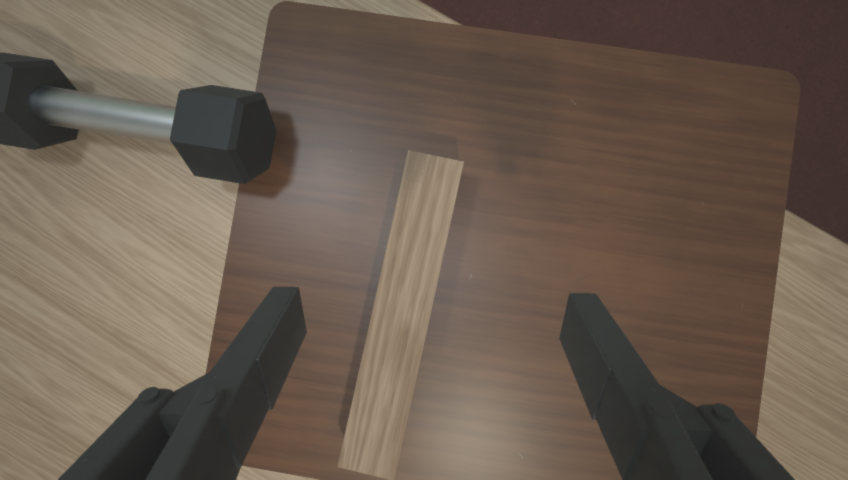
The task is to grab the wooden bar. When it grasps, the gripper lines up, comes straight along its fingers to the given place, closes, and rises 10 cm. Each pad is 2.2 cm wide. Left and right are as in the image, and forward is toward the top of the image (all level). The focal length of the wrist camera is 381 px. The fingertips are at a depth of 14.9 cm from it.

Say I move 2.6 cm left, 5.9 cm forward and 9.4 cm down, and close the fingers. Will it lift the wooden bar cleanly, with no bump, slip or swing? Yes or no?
Yes

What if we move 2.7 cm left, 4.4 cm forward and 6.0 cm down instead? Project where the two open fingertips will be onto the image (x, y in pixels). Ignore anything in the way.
(293, 215) and (476, 218)

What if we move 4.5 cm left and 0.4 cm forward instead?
(191, 298) and (447, 304)

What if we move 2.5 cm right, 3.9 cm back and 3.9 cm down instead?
(380, 377) and (590, 383)

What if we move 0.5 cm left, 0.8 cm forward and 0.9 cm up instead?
(282, 291) and (557, 297)

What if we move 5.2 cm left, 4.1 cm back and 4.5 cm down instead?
(231, 377) and (429, 383)

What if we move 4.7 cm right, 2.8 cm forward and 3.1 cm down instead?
(425, 242) and (642, 246)

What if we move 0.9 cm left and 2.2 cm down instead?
(300, 302) and (526, 308)

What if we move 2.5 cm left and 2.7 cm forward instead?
(242, 242) and (498, 247)
